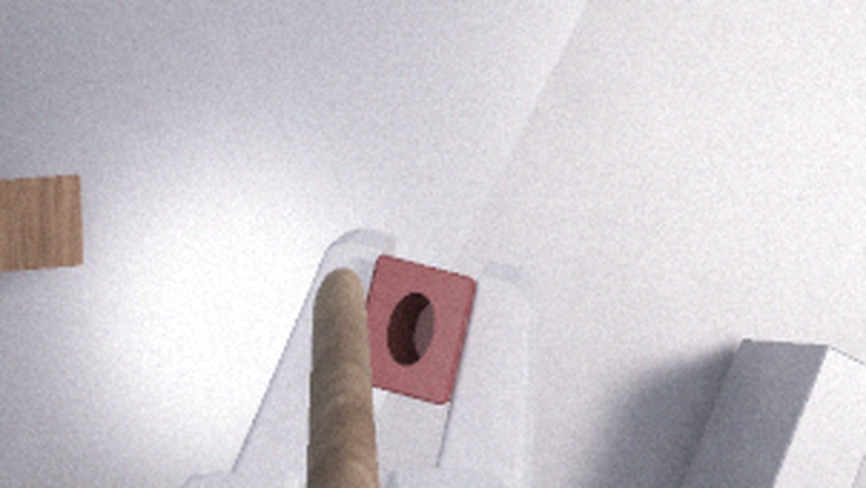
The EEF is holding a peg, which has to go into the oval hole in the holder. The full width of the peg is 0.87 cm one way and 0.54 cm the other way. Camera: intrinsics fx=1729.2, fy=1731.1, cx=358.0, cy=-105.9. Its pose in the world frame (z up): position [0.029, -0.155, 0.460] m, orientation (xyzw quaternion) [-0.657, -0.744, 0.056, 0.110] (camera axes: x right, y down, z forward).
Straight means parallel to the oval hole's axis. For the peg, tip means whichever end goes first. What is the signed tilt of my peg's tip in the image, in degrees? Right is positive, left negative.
-7°
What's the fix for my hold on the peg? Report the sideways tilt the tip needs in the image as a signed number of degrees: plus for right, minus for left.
7°
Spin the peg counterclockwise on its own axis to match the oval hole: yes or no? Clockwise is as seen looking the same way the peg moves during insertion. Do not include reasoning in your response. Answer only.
No
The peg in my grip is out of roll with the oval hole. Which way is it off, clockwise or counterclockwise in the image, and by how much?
Counterclockwise, by 6°.
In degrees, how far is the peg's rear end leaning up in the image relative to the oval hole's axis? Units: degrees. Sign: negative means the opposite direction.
-16
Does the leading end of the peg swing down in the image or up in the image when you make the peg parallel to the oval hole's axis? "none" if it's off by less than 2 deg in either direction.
Down
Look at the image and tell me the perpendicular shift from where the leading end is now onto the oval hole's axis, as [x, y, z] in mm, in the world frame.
[1.3, 4.3, 0.9]
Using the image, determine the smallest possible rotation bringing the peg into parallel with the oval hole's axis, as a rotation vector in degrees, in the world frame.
[9, -15, -3]
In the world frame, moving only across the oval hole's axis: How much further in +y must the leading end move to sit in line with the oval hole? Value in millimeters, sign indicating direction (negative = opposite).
+4.3
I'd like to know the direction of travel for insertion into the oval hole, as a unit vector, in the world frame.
[0.00, 0.21, -0.98]
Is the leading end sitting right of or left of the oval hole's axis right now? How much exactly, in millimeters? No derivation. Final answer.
Left, 4.2 mm
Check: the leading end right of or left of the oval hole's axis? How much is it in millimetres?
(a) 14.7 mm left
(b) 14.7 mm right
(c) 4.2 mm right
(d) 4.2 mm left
d
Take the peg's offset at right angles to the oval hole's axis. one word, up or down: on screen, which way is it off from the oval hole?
up
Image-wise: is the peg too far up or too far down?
Too far up
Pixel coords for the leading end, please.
[339, 308]
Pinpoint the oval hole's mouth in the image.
[410, 328]
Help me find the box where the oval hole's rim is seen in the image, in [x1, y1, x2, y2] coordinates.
[386, 292, 435, 366]
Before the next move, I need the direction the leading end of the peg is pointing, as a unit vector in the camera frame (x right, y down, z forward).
[-0.02, -0.03, 1.00]
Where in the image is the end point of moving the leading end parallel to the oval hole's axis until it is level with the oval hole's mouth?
[377, 314]
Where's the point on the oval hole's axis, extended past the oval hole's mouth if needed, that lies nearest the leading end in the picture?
[379, 325]
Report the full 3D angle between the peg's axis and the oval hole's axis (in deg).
18 deg
